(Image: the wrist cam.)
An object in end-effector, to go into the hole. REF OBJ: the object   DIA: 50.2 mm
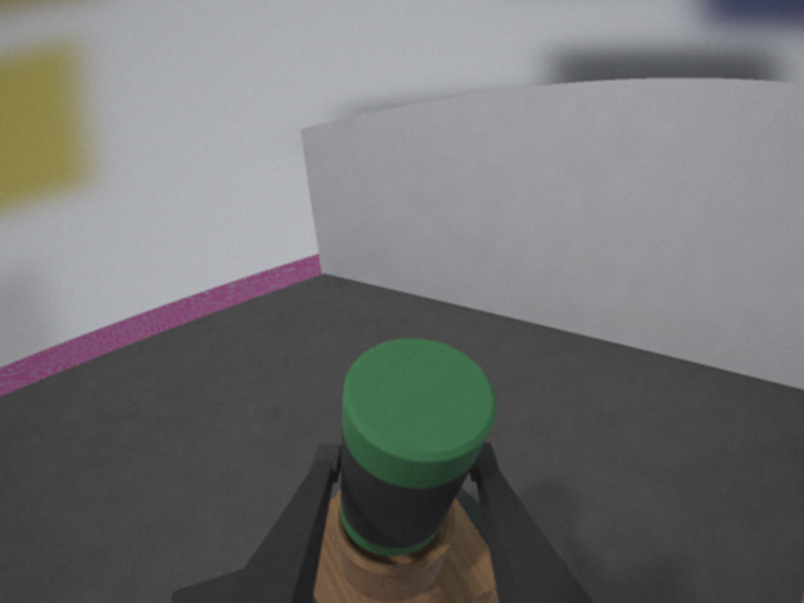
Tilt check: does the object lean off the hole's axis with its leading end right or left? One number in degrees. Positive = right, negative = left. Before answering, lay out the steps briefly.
Leading end at (391, 510)
50 mm back along its center line: (403, 464)
If it were straight, that would be at (394, 460)
The difference has a component of 9.0 px right
At about 2.47 px/mm, that's 9.0 / 2.47 = 3.6 mm
Its back end leans asin(3.6 / 50) = 4° that way, so its leading end points left
Answer: -4
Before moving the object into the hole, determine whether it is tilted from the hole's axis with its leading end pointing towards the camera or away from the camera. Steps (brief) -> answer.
Leading end at (391, 510)
50 mm back along its center line: (403, 464)
If it were straight, that would be at (394, 460)
The difference has a component of 3.1 px towards the camera
At about 2.07 px/mm, that's 3.1 / 2.07 = 1.5 mm
Its back end leans asin(1.5 / 50) = 2° that way, so its leading end points away from the camera
Answer: Away
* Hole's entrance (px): (393, 516)
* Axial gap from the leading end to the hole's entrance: 8.2 mm
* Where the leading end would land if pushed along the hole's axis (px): (390, 517)
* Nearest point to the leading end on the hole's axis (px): (394, 509)
